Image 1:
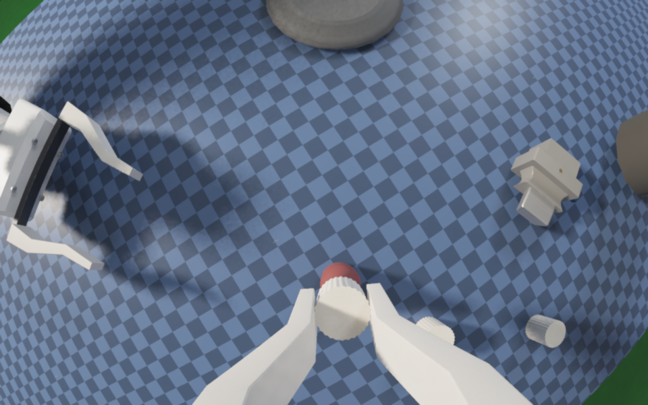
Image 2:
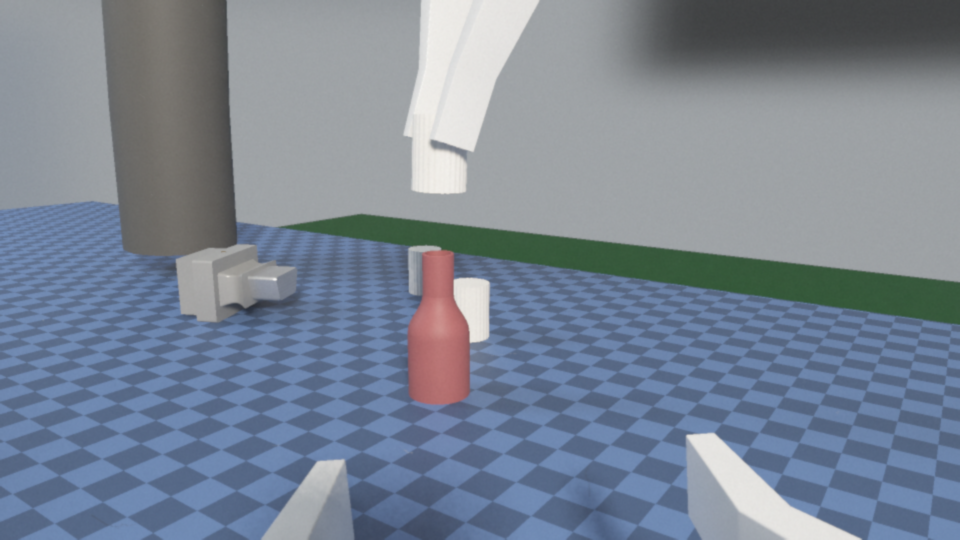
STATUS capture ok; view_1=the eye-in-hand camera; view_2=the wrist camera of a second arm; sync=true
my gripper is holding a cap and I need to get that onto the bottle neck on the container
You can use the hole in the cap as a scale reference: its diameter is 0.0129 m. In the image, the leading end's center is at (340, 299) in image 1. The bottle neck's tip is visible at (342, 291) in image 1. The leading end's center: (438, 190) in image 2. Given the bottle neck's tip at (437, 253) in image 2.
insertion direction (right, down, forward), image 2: [0.00, 0.98, 0.22]
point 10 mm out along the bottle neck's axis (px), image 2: (437, 224)
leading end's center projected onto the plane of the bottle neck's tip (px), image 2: (439, 253)
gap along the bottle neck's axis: 21.7 mm
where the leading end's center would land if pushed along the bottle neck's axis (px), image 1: (339, 291)
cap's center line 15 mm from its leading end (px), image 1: (341, 307)
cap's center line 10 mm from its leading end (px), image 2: (439, 159)

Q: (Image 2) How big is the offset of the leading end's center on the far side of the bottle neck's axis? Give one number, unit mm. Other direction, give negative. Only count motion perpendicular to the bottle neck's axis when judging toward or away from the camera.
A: -1.4
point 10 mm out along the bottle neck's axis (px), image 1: (343, 294)

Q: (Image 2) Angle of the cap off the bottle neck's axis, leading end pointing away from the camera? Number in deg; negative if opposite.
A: 0.1

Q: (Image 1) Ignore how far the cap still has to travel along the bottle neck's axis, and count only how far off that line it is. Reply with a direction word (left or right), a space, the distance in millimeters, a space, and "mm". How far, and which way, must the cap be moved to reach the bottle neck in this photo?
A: right 1.5 mm

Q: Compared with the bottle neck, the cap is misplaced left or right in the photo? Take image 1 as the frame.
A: Left

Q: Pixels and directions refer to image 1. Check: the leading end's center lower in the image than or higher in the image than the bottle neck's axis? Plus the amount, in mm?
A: 0.0 mm
